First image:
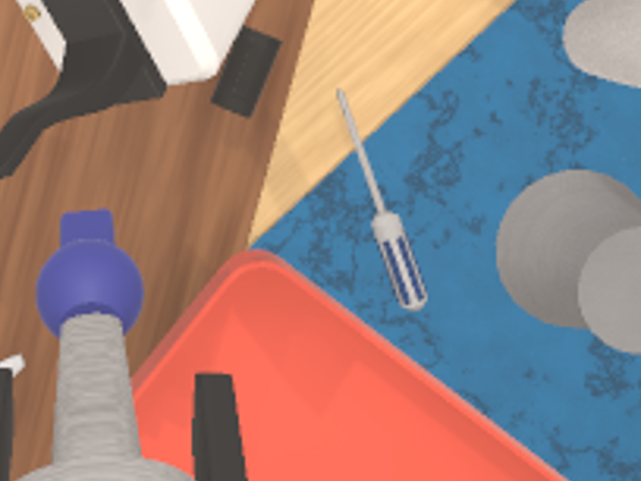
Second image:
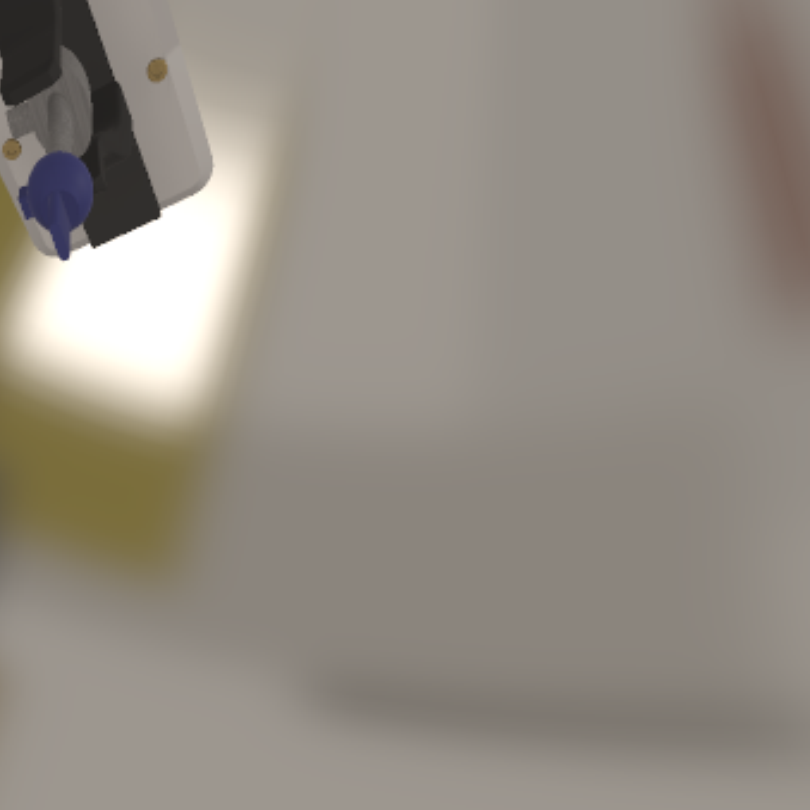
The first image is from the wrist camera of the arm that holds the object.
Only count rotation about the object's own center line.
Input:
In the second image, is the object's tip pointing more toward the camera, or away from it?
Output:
Toward
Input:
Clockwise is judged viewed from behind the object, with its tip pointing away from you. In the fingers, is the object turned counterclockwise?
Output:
Yes
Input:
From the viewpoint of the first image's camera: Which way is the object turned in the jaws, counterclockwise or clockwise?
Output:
Counterclockwise
